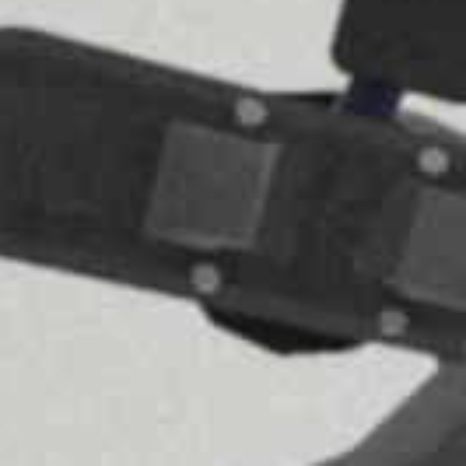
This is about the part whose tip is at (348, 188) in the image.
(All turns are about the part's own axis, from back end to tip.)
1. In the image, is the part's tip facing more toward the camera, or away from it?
Toward
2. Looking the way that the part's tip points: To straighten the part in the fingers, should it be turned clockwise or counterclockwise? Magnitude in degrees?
Clockwise, 19°
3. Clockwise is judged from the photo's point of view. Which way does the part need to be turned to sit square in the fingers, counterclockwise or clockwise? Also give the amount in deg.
Counterclockwise, 19°
